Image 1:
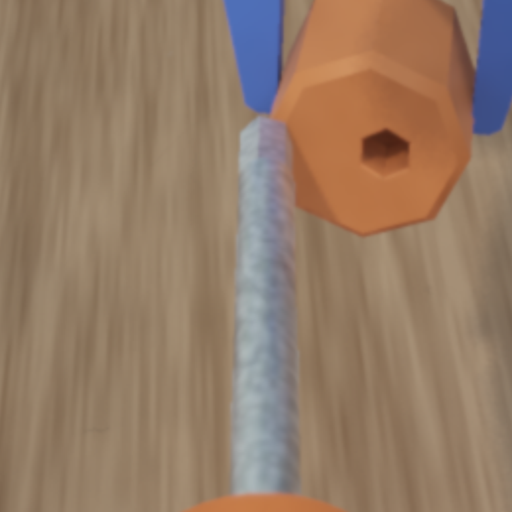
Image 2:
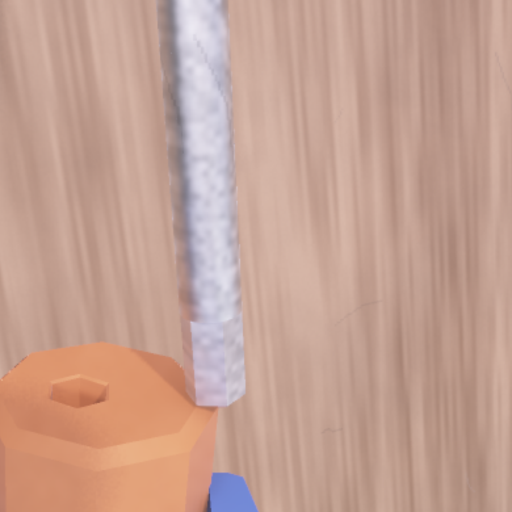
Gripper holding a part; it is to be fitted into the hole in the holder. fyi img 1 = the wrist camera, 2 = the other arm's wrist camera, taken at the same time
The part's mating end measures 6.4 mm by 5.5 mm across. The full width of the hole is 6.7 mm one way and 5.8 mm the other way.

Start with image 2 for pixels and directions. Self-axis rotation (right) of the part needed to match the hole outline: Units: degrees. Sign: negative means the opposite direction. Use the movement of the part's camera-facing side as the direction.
-16
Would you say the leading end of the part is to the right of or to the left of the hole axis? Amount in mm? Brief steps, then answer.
Tip at (215, 395), hole at (78, 390)
Gap along the axis ≈ 0.5 mm
Pushed straight in, it lands at (215, 399)
Its miss has a component of 136.9 px right
Scale that way ≈ 9.43 px/mm
Offset = 136.9 / 9.43 = 14.5 mm
Answer: Right, 14.5 mm
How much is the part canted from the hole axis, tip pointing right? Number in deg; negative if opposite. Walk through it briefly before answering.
Tip at (215, 395)
30 mm back along its center line: (198, 114)
If it were straight, that would be at (243, 115)
The difference has a component of 44.3 px left
At about 10.75 px/mm, that's 44.3 / 10.75 = 4.1 mm
Its tail end leans asin(4.1 / 30) = 8° that way, so its tip points right
Answer: 8
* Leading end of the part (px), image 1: (266, 137)
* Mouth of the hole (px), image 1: (385, 154)
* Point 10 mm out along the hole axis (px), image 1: (378, 197)
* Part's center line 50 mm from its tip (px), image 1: (265, 407)
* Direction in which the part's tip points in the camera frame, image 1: [-0.08, -0.70, 0.71]
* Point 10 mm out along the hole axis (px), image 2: (81, 304)
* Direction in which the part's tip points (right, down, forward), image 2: [0.07, 0.91, 0.40]
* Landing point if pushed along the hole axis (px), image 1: (266, 135)
